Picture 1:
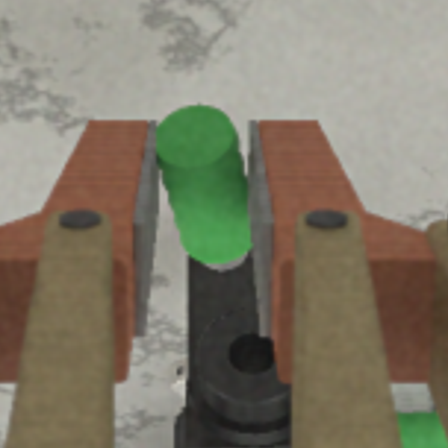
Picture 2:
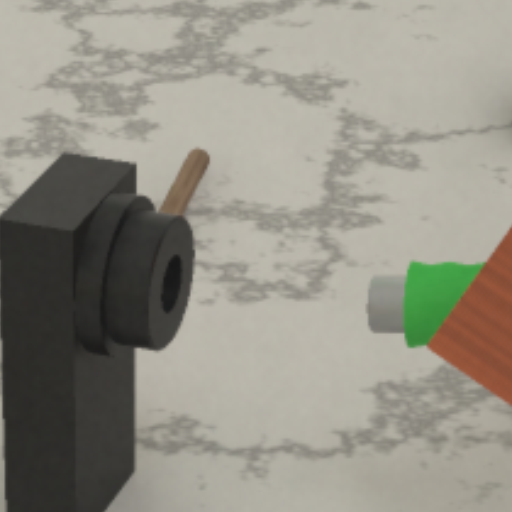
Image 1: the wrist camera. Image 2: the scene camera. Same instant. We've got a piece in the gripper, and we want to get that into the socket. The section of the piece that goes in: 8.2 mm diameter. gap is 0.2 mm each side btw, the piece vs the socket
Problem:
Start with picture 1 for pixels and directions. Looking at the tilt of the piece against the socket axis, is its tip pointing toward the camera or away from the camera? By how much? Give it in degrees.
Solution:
Away, 6°

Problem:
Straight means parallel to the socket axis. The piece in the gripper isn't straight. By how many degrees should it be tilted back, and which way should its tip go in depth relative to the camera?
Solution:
6°, tip toward the camera

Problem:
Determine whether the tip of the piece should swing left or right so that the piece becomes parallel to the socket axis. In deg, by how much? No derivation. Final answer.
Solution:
Left, 6°

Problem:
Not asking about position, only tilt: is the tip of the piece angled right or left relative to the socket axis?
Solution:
Right

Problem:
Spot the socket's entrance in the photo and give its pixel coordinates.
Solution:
(252, 353)

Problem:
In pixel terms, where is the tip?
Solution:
(223, 249)

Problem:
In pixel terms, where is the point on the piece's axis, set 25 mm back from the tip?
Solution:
(198, 153)

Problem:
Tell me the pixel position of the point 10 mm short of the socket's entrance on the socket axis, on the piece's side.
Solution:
(251, 319)

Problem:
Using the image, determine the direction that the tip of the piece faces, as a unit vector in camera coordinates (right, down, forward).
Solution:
[0.16, 0.66, 0.73]

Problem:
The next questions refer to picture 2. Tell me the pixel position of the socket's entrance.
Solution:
(171, 283)

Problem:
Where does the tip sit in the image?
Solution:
(372, 303)

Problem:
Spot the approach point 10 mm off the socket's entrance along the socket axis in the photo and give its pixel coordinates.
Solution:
(236, 295)

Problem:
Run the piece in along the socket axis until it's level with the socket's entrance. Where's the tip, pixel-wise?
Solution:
(181, 271)

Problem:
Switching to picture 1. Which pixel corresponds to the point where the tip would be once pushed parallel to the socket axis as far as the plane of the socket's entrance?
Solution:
(229, 354)

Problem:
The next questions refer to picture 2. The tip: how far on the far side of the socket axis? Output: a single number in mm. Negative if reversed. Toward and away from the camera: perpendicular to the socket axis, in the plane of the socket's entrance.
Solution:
3.5
